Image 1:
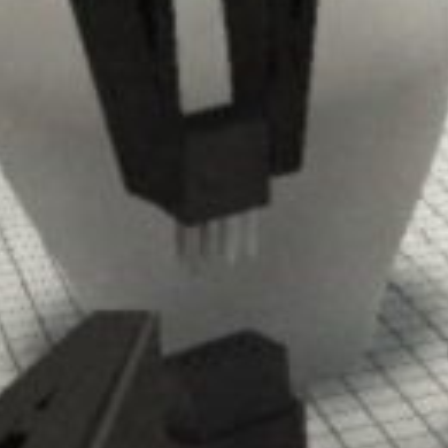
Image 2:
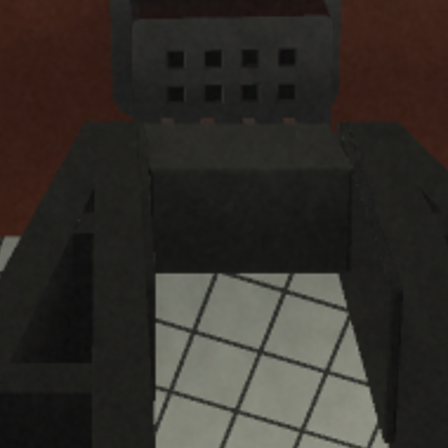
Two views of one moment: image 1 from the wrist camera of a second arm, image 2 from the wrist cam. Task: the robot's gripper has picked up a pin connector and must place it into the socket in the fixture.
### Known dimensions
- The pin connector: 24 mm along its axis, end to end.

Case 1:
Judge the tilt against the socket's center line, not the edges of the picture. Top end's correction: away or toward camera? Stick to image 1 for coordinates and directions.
away
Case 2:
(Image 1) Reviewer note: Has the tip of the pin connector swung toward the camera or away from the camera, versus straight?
The tip has swung 7° away from the camera.
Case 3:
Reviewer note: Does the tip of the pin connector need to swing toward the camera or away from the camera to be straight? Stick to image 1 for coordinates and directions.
The tip needs to swing 7° toward the camera.
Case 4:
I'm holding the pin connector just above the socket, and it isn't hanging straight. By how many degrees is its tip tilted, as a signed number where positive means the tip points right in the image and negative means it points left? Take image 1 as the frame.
-4°
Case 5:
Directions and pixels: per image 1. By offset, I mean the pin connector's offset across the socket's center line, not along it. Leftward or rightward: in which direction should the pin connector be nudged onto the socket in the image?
Leftward
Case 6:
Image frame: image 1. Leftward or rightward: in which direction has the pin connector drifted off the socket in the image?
Rightward
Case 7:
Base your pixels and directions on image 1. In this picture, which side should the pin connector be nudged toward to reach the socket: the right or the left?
It should be nudged toward the left.
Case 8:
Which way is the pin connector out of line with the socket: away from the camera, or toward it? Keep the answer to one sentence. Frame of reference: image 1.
It is out of line away from the camera.
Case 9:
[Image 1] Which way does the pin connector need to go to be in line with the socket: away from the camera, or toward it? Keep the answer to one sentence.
It needs to go toward the camera.
